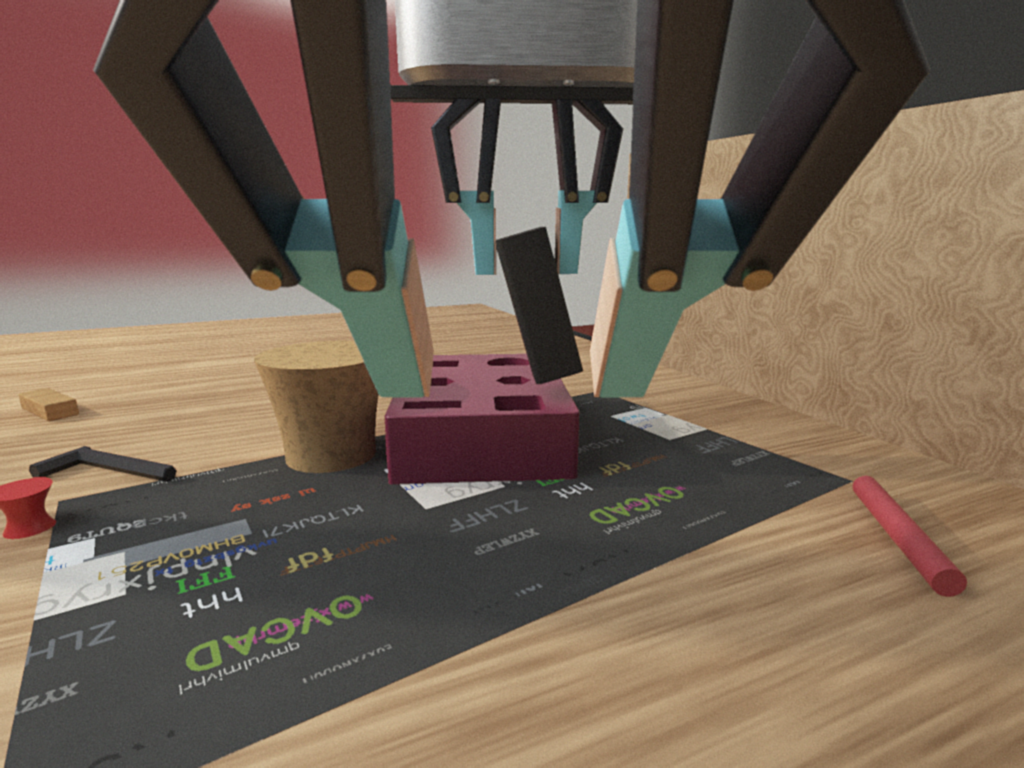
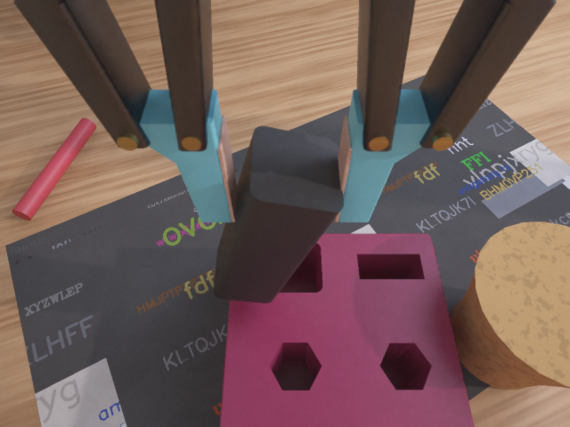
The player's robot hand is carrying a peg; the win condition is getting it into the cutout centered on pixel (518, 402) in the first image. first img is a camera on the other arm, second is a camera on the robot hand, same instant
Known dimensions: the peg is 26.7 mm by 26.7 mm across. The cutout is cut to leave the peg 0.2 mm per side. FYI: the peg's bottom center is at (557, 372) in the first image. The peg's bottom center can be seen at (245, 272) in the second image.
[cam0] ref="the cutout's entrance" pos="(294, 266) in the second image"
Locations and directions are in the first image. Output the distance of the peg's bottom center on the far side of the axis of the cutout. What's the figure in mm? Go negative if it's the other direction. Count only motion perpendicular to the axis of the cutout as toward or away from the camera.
11.8

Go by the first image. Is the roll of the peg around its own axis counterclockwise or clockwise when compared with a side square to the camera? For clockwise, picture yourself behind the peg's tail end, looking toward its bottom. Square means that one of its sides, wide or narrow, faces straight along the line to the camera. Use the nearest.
counterclockwise

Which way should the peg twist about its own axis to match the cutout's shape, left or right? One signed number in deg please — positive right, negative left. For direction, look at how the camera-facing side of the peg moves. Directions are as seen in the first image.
0

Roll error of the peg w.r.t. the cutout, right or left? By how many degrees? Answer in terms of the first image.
0 degrees

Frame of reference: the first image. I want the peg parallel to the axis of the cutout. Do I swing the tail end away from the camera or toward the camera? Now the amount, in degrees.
away, 1 degree

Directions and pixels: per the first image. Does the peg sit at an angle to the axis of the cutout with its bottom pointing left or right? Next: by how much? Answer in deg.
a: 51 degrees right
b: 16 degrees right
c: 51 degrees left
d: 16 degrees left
b

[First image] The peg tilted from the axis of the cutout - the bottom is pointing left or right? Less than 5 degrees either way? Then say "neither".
right
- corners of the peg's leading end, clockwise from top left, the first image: (531, 373), (576, 360), (584, 371), (536, 385)
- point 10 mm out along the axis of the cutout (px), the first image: (518, 385)
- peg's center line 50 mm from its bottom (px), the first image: (533, 285)
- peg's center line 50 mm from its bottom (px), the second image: (273, 216)
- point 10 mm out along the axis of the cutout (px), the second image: (294, 257)
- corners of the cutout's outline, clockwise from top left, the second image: (267, 242), (320, 242), (323, 292), (265, 292)
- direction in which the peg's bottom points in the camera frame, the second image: [-0.27, 0.51, 0.82]
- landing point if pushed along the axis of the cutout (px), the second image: (248, 284)
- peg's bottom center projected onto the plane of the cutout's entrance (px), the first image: (556, 396)

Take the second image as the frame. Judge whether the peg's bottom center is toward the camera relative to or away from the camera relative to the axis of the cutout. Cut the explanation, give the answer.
toward

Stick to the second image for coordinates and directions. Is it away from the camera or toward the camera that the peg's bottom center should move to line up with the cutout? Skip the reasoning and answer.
away

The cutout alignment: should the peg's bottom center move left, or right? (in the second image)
right

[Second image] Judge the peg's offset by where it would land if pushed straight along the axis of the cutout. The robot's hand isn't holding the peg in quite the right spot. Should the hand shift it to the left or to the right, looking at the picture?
It should shift it to the right.

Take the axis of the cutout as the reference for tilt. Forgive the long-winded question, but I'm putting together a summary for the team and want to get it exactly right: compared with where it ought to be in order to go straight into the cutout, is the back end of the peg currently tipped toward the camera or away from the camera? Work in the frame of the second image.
Toward
